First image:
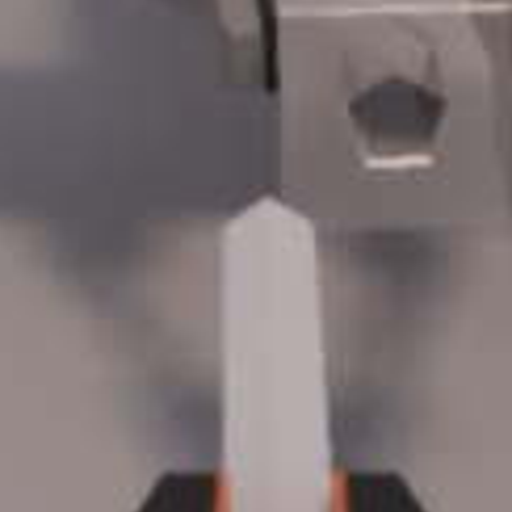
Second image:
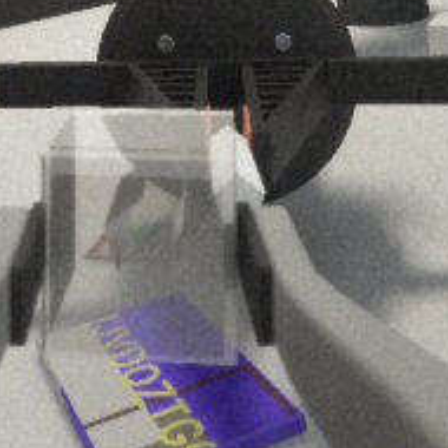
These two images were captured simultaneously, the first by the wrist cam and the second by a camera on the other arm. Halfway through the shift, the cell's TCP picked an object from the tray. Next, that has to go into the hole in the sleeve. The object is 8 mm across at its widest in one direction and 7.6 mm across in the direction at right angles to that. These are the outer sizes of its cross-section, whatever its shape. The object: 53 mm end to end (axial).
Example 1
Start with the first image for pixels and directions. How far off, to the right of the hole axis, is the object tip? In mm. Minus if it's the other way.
-12
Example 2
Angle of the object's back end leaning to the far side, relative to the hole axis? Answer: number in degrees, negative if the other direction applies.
8
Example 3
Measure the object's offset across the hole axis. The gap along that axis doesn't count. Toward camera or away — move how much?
5 mm toward the camera.
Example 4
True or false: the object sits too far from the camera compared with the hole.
True
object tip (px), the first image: (268, 234)
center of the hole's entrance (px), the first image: (396, 121)
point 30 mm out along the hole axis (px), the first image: (415, 263)
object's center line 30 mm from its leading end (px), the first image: (276, 447)
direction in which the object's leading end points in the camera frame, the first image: [-0.02, -0.44, 0.90]
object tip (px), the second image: (239, 201)
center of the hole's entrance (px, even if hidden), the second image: (153, 189)
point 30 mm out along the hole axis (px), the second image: (167, 129)
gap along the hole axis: 12 mm
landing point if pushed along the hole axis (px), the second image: (241, 232)
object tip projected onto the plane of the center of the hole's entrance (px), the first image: (269, 180)
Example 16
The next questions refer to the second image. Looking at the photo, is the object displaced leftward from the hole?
No
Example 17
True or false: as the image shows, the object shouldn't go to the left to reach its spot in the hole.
False
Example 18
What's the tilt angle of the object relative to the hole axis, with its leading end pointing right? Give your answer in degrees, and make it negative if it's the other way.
1
